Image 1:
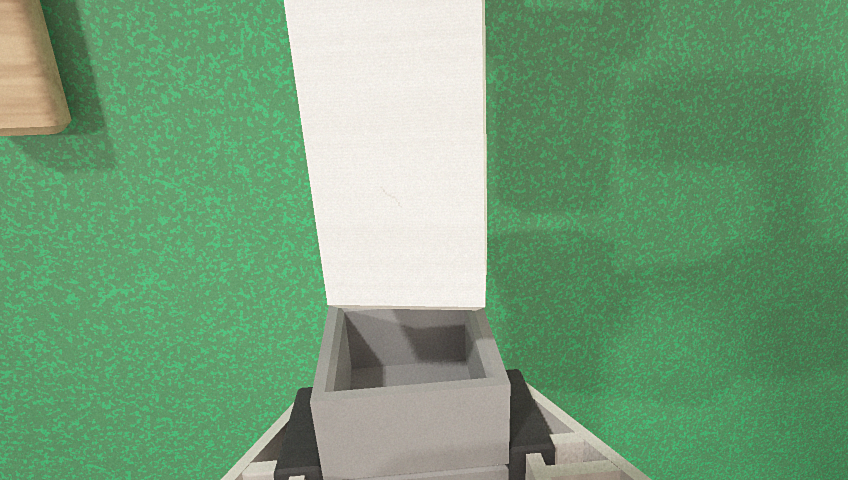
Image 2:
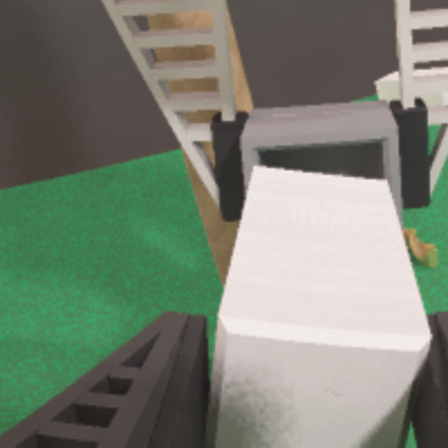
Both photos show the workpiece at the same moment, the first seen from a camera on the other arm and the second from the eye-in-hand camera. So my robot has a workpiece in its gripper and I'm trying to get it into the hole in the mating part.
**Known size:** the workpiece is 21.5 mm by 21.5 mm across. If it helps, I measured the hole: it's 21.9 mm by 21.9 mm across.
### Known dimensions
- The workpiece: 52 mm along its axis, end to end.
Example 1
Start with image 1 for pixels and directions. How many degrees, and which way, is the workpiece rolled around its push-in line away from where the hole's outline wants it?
11° clockwise.

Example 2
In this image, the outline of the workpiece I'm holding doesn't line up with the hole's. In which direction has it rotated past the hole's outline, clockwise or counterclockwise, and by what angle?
Clockwise, 11°.

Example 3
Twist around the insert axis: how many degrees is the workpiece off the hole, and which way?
11°, clockwise

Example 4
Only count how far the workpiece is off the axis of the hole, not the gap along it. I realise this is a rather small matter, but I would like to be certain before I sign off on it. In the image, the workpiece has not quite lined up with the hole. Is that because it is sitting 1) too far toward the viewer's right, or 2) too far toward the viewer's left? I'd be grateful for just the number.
1

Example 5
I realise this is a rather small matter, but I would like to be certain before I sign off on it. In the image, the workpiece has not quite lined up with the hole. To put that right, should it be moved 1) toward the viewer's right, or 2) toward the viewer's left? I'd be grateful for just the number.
2

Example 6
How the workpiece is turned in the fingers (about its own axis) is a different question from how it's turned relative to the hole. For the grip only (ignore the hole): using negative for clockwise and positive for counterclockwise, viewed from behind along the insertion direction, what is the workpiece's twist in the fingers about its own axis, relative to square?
-7°

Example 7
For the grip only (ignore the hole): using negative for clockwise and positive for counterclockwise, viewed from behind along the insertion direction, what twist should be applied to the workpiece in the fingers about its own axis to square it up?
7°

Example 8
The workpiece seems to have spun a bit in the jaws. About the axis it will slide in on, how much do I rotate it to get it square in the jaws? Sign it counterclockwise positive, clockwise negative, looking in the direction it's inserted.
7°
